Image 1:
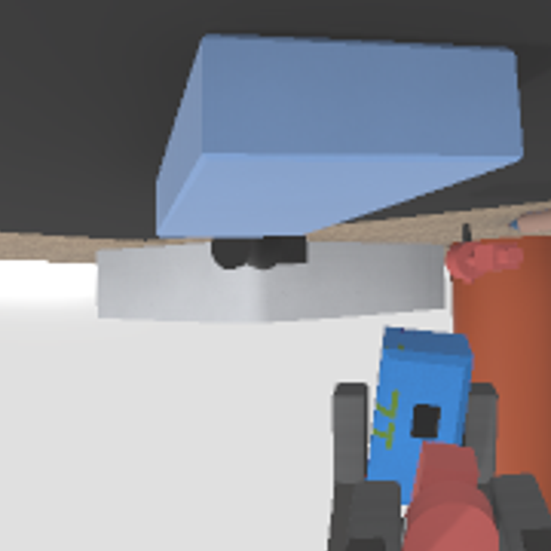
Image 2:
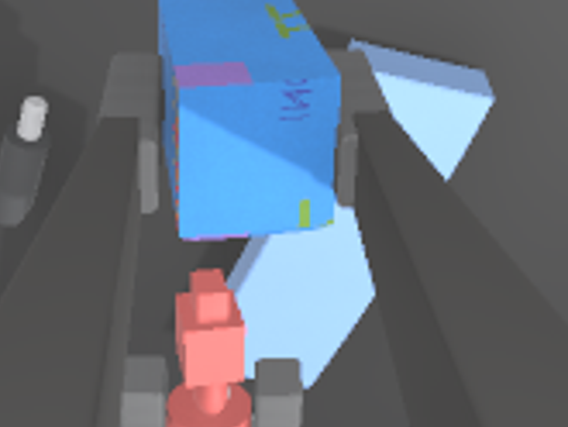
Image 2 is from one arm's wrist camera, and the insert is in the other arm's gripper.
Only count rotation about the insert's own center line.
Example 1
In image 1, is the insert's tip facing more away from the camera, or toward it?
Away
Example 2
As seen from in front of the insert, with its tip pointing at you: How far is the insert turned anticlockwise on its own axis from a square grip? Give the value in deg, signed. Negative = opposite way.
12
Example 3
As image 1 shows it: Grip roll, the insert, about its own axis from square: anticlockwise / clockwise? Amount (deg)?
Clockwise, 12 degrees
